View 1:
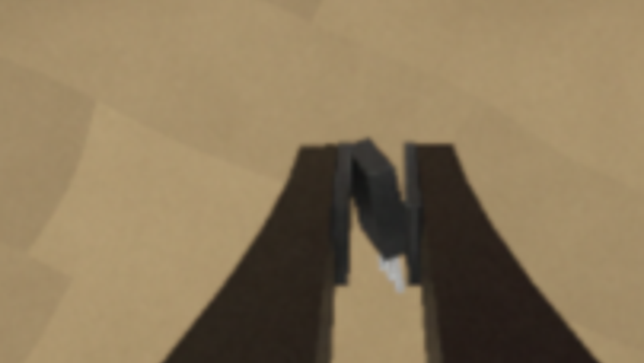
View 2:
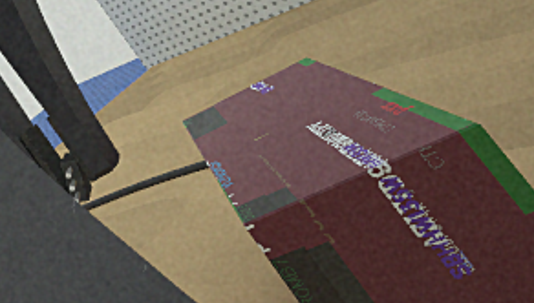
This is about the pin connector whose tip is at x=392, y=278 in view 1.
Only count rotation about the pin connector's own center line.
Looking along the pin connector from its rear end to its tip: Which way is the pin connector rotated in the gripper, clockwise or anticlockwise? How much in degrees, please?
20 degrees anticlockwise
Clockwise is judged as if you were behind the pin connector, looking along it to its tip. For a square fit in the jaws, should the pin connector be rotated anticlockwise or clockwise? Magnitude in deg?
20 degrees clockwise
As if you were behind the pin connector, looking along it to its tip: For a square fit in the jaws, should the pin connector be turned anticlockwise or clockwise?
clockwise
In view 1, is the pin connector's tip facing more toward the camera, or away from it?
away
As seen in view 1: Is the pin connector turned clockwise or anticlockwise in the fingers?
anticlockwise
